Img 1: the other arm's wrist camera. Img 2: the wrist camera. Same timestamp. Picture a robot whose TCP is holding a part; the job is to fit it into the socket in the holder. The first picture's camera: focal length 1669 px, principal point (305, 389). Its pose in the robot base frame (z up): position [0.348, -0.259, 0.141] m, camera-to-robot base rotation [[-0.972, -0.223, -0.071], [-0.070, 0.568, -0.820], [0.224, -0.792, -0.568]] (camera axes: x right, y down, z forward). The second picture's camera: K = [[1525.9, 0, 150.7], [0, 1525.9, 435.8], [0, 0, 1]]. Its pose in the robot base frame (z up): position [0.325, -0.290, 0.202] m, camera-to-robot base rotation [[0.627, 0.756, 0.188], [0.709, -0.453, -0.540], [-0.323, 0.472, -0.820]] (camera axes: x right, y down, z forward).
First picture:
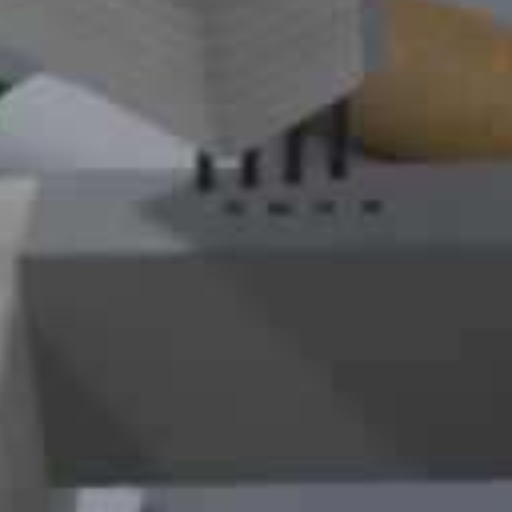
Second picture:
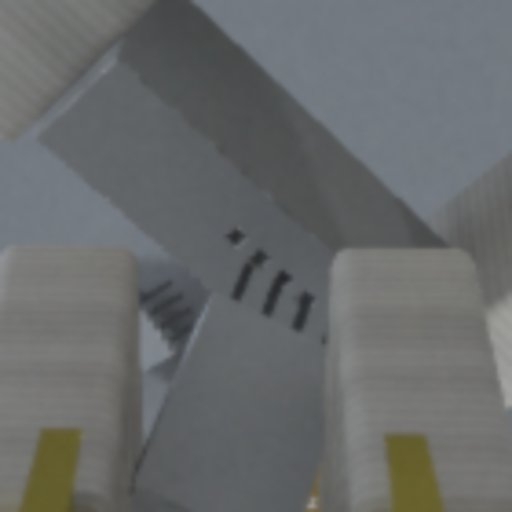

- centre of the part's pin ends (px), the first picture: (271, 184)
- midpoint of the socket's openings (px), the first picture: (301, 206)
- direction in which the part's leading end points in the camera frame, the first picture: [-0.03, 0.90, 0.44]
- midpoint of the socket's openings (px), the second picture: (271, 269)
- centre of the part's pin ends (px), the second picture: (293, 289)
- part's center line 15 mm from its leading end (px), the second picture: (244, 422)
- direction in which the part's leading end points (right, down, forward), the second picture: [0.29, -0.68, 0.68]
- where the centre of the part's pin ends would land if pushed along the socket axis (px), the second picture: (295, 275)
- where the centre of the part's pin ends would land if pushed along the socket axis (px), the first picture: (272, 216)
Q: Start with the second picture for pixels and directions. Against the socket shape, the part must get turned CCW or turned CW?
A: CW
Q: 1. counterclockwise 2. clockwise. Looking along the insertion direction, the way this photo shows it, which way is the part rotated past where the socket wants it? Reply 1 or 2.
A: 1
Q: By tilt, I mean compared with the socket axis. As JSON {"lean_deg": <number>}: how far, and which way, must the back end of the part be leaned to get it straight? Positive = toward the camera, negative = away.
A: {"lean_deg": 5}
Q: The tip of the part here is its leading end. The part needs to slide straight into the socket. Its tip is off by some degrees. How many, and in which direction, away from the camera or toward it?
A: 5 degrees, toward the camera.
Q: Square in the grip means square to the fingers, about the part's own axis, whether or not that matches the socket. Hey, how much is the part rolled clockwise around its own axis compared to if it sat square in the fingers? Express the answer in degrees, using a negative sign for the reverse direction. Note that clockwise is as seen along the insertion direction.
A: 22
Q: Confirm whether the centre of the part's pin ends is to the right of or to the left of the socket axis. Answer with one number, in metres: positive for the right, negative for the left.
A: 0.0019
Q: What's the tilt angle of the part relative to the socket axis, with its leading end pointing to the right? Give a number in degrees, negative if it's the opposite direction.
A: 8
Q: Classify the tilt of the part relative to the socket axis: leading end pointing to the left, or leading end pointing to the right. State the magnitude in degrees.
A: right, 8°
